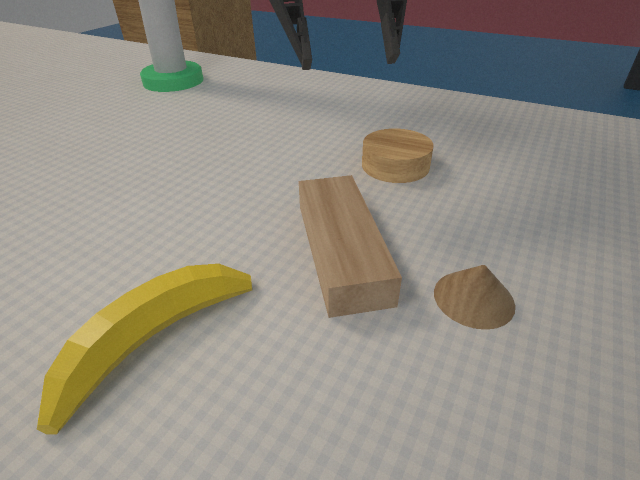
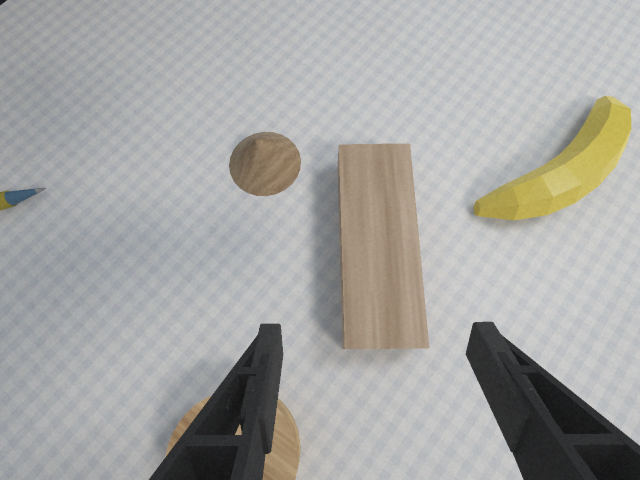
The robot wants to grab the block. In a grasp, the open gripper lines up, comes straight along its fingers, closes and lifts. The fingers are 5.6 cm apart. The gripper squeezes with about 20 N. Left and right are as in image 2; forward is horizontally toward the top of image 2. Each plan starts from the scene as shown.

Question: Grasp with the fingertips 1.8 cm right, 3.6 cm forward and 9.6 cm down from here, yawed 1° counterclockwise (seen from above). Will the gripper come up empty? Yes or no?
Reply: No

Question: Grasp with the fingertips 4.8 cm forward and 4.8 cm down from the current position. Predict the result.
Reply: The fingers miss it, and close on air.

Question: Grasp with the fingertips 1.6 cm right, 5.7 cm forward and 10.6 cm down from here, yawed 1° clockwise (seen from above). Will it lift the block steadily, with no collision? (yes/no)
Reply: yes

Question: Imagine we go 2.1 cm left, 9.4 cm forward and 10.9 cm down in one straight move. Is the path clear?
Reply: No

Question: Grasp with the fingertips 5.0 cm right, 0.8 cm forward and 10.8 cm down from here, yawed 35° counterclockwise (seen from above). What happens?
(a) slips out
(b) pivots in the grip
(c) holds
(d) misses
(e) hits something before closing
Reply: a

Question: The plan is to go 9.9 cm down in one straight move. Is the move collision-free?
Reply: No.

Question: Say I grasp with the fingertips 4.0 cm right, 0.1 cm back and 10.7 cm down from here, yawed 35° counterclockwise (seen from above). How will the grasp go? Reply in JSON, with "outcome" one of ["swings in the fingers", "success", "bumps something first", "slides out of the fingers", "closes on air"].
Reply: {"outcome": "slides out of the fingers"}

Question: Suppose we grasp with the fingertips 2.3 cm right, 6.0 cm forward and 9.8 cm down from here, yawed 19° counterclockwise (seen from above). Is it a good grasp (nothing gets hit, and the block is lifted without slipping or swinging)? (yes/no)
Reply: no

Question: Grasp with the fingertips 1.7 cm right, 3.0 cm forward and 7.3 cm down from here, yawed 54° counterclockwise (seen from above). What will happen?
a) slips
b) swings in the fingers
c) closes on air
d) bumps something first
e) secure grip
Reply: c

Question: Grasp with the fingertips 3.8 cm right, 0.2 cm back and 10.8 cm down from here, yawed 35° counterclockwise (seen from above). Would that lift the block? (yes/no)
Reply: no

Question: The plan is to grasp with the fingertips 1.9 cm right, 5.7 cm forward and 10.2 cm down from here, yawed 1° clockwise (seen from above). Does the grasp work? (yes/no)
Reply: yes

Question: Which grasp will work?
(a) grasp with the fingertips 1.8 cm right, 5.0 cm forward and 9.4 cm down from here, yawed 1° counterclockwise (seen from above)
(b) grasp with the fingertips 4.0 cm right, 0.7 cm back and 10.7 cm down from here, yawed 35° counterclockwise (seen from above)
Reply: (a)
